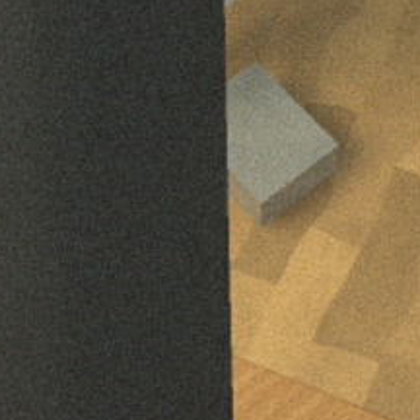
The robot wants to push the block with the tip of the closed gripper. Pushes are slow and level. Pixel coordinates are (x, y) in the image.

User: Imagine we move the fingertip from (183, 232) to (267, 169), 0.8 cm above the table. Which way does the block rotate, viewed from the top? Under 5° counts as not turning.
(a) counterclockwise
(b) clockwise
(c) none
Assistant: a
